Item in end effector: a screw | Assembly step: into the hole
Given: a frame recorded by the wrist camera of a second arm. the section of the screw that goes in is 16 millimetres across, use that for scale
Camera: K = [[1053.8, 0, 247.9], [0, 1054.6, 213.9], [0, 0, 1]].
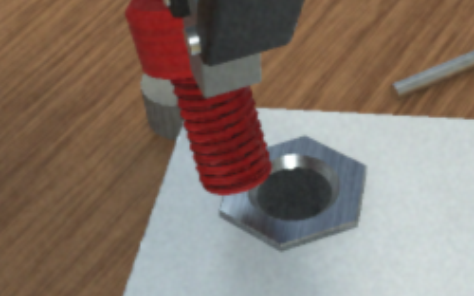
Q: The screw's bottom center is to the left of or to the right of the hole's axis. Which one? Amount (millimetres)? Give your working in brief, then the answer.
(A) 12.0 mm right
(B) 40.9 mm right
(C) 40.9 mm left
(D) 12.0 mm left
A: Bottom at x=237, y=177, hole at x=293, y=187
Gap along the axis ≈ 9.9 mm
Pushed straight in, it lands at x=241, y=209
Its miss has a component of 54.0 px to the left
Scale that way ≈ 4.51 px/mm
Offset = 54.0 / 4.51 = 12.0 mm
Answer: D
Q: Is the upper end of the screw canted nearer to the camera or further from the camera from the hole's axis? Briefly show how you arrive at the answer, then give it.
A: Bottom at x=237, y=177
10 mm back along its center line: x=225, y=136
If it were straight, that would be at x=232, y=142
The difference has a component of 8.7 px further from the camera
At about 3.2 px/mm, that's 8.7 / 3.2 = 2.7 mm
Its upper end leans asin(2.7 / 10) = 16° that way, so its bottom points nearer to the camera
Answer: Further
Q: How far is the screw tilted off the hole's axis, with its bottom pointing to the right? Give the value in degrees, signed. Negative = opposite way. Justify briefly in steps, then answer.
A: Bottom at x=237, y=177
10 mm back along its center line: x=225, y=136
If it were straight, that would be at x=232, y=142
The difference has a component of 6.3 px to the left
At about 4.81 px/mm, that's 6.3 / 4.81 = 1.3 mm
Its upper end leans asin(1.3 / 10) = 7° that way, so its bottom points to the right
Answer: 7
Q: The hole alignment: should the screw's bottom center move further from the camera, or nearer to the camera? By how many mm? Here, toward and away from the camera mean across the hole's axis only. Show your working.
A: Bottom at x=237, y=177, hole at x=293, y=187
Gap along the axis ≈ 9.9 mm
Pushed straight in, it lands at x=241, y=209
Its miss has a component of 16.2 px nearer to the camera
Scale that way ≈ 3.19 px/mm
Offset = 16.2 / 3.19 = 5.1 mm
Answer: Further, 5.1 mm
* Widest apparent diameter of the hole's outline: 76 px
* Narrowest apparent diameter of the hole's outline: 53 px
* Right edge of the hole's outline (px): x=331, y=182
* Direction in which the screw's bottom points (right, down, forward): [0.24, 0.84, 0.49]
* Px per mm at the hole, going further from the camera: 3.1
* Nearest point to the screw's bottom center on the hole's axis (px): x=290, y=154
